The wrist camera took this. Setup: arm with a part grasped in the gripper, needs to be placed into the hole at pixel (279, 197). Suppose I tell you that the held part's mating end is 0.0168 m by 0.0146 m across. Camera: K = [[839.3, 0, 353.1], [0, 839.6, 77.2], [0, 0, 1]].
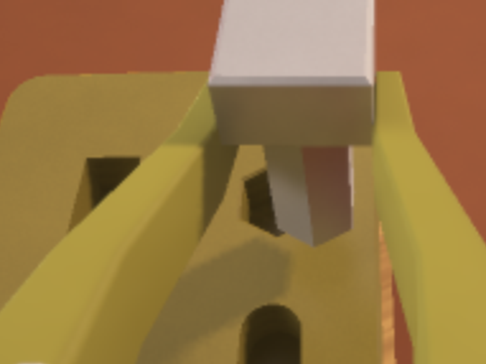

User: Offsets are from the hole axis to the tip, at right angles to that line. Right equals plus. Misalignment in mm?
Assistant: 7 mm

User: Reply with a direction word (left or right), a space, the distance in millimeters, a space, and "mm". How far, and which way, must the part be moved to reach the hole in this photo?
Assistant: left 7 mm

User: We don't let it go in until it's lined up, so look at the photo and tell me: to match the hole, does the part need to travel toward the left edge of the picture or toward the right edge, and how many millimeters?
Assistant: Toward the left edge, 7 mm

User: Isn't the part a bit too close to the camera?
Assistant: Yes

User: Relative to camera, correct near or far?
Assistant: Far
